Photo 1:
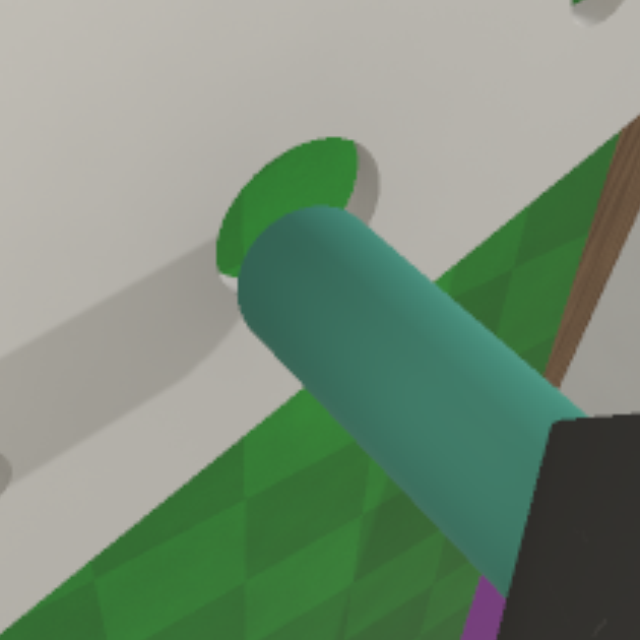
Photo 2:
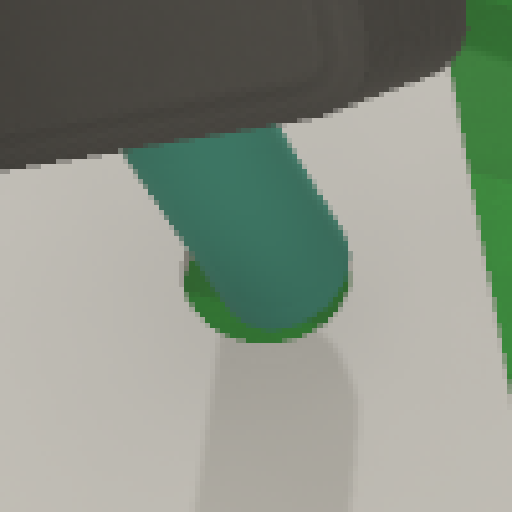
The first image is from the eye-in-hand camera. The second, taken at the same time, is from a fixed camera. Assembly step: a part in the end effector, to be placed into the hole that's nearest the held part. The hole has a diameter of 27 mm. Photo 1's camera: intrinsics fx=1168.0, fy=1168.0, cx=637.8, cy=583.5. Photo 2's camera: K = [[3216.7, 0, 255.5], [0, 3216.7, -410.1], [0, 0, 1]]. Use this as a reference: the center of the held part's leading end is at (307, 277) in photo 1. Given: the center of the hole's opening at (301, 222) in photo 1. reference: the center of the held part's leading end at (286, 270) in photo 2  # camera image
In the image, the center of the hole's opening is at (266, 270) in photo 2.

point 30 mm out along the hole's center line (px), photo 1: (440, 367)
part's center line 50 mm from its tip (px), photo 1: (514, 474)
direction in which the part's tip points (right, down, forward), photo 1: [-0.63, -0.59, 0.51]
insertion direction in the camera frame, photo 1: [-0.68, -0.70, 0.21]
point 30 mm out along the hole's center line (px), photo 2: (260, 154)
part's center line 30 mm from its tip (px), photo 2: (219, 167)
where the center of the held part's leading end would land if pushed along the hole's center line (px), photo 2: (287, 291)
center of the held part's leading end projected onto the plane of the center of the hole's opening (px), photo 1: (283, 252)
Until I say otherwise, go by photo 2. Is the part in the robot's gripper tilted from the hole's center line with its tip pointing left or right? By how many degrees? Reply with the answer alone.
right, 18°
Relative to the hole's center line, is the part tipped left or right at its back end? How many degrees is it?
left, 18°
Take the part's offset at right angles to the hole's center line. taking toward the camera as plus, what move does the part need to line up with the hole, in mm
-4 mm
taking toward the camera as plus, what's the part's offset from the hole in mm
+4 mm
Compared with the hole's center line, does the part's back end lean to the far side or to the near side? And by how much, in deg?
near side, 2°
